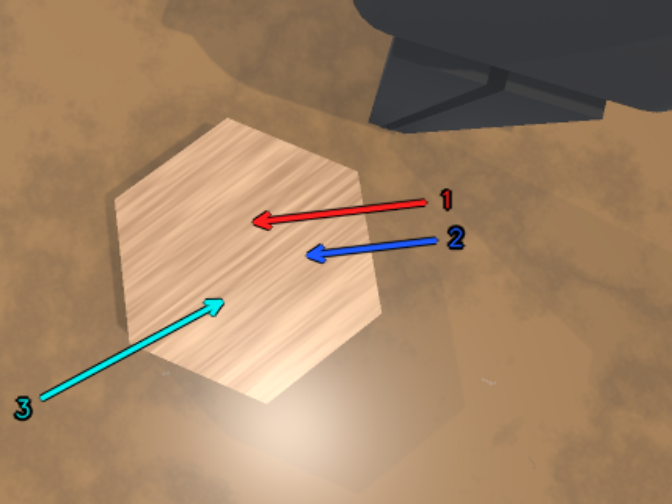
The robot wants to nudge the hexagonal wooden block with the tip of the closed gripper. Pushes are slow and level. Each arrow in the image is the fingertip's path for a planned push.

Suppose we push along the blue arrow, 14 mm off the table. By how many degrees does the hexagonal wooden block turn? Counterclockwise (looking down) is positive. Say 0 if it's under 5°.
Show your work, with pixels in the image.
The push goes from [434, 240] to [309, 255].
In the image, it goes mostly left.
The center of mass is at [241, 259].
The push's line passes through the center of mass.
Pushing left, through the center of mass, slides it with almost no turn.
Answer: 0
